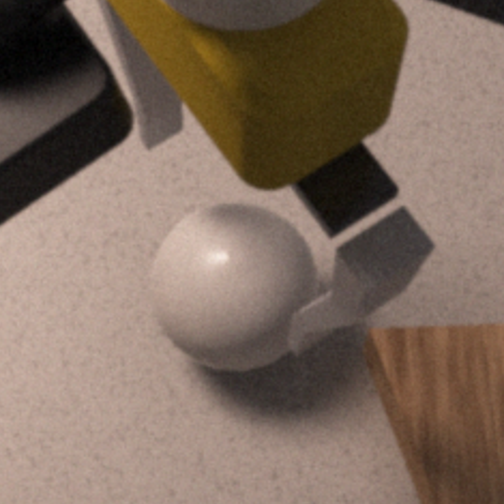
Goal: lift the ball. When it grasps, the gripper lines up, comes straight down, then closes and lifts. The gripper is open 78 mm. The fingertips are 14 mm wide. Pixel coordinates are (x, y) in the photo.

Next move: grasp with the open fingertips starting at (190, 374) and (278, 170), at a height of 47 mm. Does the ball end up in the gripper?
No
